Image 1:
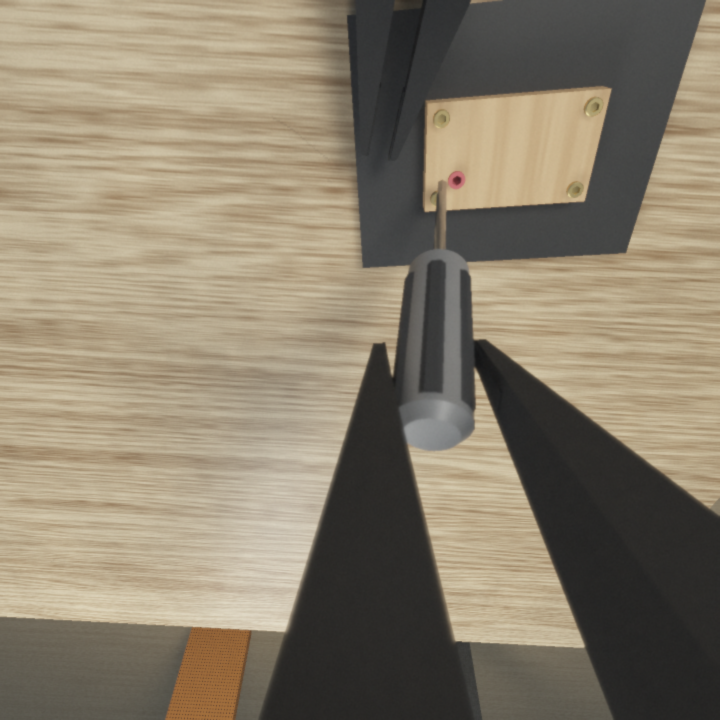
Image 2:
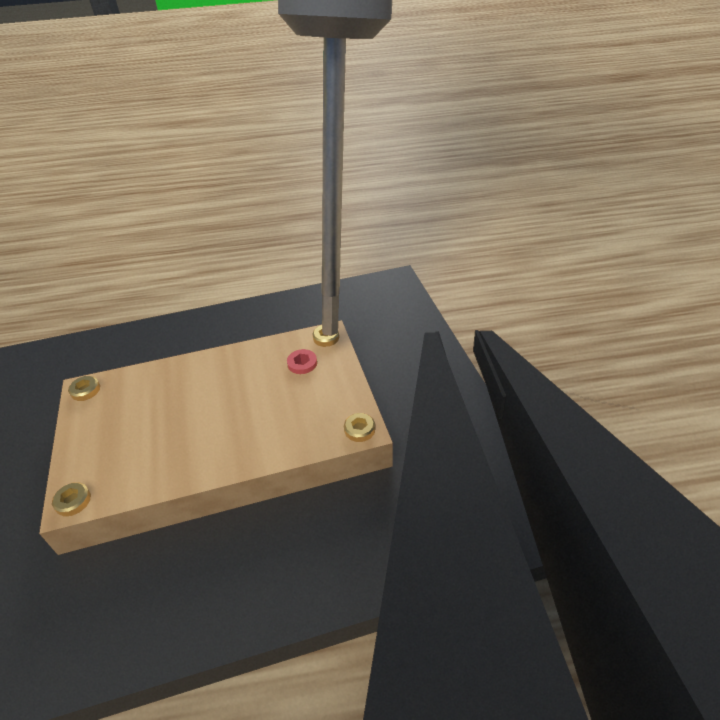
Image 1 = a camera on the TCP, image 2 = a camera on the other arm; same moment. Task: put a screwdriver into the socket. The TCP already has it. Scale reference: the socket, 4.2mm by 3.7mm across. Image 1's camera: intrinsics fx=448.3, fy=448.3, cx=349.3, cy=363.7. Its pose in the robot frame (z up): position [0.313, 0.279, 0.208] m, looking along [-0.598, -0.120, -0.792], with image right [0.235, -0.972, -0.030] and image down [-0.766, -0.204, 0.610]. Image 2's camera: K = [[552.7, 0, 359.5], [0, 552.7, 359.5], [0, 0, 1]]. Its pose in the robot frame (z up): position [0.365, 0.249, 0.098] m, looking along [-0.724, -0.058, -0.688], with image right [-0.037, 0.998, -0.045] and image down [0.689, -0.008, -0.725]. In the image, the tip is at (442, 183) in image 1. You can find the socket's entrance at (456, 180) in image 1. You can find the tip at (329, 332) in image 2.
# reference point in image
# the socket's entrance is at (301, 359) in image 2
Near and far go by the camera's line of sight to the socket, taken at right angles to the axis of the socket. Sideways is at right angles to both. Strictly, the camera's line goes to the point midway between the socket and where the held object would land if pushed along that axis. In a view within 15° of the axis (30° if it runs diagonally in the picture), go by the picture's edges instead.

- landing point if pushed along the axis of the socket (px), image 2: (332, 355)

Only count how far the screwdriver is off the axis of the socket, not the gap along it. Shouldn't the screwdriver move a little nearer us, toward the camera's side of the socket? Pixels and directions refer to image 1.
No

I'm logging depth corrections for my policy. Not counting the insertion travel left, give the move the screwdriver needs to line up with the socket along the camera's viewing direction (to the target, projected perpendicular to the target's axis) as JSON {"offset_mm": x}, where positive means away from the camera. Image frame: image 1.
{"offset_mm": 4.6}
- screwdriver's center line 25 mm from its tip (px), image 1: (440, 215)
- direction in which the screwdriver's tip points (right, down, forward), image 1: [0.16, -0.74, 0.66]

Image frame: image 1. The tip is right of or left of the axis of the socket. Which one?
left

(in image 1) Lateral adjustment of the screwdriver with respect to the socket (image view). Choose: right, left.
Right
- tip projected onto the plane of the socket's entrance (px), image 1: (439, 178)

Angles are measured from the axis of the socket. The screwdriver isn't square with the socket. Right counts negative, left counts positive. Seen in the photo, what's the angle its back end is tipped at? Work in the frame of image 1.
12°

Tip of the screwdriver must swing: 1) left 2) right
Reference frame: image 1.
1
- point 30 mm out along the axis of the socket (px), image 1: (469, 203)
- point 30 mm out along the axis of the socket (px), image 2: (284, 251)

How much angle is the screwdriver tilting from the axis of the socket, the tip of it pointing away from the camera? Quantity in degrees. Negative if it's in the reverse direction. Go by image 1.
-5
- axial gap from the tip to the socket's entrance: 7.4 mm
